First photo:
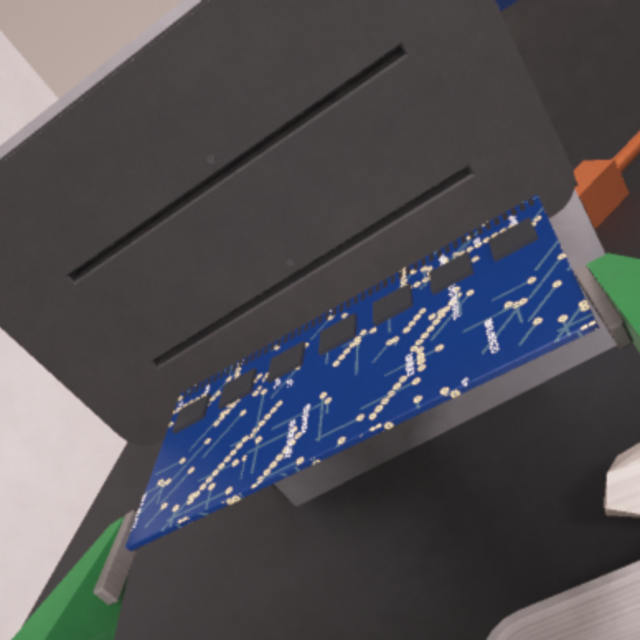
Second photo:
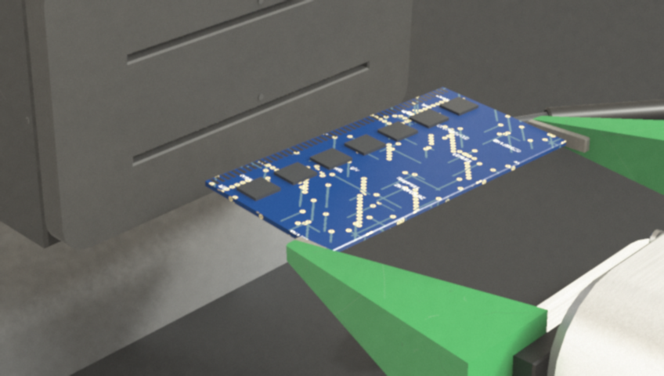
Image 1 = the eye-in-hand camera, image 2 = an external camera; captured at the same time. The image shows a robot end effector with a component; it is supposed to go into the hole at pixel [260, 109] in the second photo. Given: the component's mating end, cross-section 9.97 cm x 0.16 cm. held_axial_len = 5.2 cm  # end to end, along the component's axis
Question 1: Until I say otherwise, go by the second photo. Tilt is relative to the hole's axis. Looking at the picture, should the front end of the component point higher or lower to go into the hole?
lower
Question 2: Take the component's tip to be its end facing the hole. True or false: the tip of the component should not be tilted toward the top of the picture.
True
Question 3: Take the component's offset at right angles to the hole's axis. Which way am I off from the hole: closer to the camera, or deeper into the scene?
Deeper into the scene.
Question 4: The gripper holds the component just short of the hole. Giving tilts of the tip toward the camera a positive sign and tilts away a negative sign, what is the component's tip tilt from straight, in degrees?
-3°
